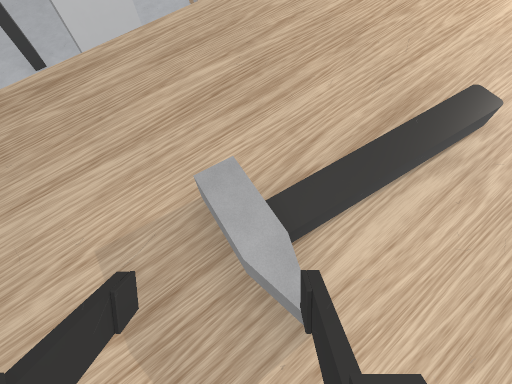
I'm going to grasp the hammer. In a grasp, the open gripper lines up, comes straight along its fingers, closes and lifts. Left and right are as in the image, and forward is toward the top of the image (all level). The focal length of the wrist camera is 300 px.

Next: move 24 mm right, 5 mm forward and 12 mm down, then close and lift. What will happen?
It swings in the fingers, since they grip too far from its center of mass.
